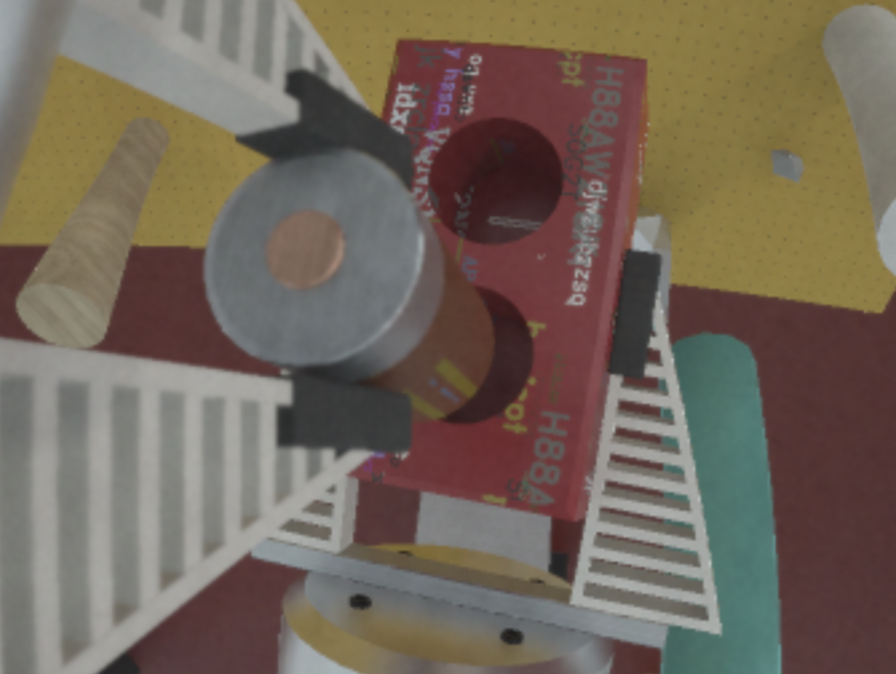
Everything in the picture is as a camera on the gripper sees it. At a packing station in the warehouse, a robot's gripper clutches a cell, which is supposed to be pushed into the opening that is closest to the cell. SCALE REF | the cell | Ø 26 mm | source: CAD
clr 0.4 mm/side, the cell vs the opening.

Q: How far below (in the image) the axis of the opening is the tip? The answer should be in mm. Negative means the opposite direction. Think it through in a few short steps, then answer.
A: Tip at (415, 344), opening at (463, 353)
Gap along the axis ≈ 23.3 mm
Pushed straight in, it lands at (446, 365)
Its miss has a component of 10.9 px down in the image
Scale that way ≈ 5.24 px/mm
Offset = 10.9 / 5.24 = 2.1 mm
Answer: +2.1

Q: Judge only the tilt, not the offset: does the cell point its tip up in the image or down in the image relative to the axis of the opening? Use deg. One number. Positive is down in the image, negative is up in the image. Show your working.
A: Tip at (415, 344)
50 mm back along its center line: (306, 251)
If it were straight, that would be at (304, 269)
The difference has a component of 17.6 px up in the image
At about 8.68 px/mm, that's 17.6 / 8.68 = 2.0 mm
Its back end leans asin(2.0 / 50) = 2° that way, so its tip points down in the image
Answer: +2
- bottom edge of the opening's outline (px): (463, 424)
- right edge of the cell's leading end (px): (494, 341)
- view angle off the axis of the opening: 14°
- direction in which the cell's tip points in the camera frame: [0.26, 0.07, 0.96]
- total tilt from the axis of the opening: 2°
